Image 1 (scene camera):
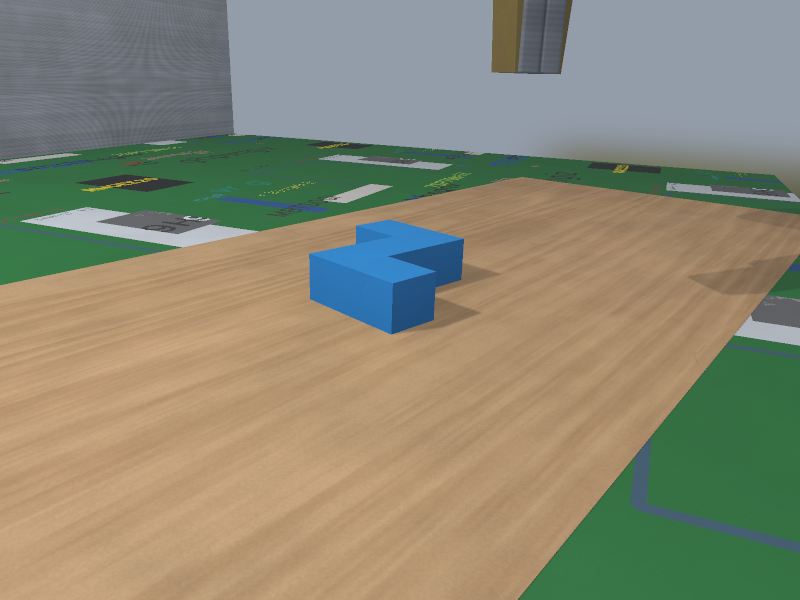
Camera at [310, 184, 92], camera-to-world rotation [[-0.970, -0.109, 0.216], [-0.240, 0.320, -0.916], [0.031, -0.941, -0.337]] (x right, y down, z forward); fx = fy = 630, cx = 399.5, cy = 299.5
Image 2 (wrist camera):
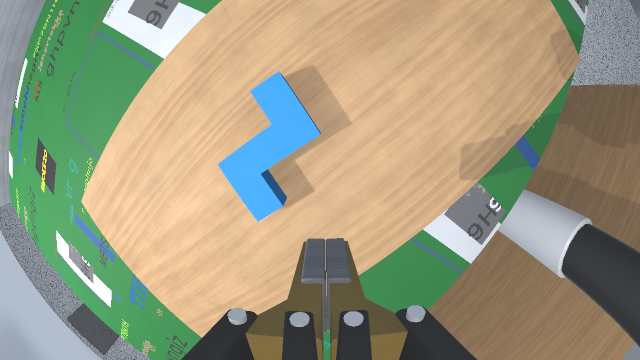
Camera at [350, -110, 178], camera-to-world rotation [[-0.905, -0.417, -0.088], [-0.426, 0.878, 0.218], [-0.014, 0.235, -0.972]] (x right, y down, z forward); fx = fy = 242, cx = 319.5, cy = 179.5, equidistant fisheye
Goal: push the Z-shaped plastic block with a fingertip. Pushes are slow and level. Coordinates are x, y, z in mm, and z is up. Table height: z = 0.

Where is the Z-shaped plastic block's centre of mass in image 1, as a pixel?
[390, 267]
